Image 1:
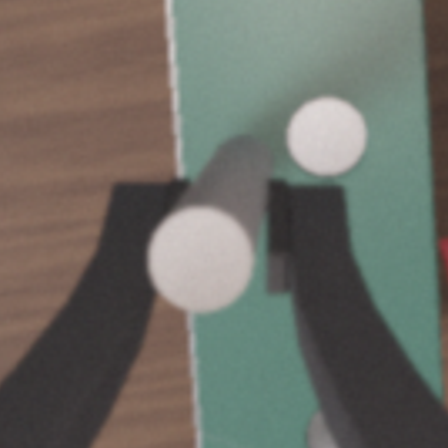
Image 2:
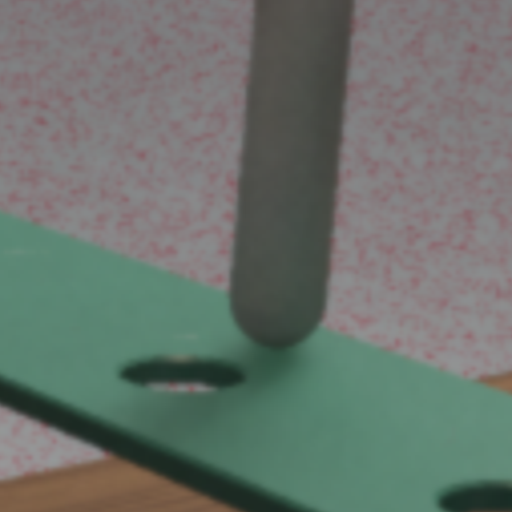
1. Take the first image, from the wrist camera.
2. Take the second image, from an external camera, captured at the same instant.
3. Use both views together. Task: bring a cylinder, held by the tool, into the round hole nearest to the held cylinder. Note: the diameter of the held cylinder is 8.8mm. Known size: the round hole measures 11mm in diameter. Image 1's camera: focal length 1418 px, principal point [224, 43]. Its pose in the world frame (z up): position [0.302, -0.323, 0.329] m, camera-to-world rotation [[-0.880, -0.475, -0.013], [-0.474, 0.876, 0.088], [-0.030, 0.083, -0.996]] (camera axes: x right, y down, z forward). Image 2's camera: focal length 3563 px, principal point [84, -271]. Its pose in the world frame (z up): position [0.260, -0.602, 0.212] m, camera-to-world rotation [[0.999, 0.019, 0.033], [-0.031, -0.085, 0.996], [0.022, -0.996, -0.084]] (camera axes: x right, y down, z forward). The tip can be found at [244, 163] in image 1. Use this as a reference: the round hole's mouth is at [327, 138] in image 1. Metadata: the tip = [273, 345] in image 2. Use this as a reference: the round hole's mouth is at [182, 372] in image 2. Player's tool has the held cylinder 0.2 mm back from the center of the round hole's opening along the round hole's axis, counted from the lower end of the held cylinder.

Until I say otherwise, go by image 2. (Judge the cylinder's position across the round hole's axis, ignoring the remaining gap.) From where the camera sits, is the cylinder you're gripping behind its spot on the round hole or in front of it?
Behind
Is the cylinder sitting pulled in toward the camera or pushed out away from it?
Pushed out away from the camera, 9.3 mm.
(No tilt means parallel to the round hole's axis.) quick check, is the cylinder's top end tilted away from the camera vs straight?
no
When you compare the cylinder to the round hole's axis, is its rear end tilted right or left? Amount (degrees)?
Right, 3 degrees
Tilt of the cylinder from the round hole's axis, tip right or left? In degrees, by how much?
Left, 3 degrees
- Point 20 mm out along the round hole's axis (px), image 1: [334, 162]
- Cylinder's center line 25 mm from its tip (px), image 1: [234, 184]
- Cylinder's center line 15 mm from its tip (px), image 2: [288, 180]
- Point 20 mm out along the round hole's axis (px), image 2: [187, 143]
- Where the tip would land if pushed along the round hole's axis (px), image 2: [273, 347]
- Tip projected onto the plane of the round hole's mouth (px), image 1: [244, 163]
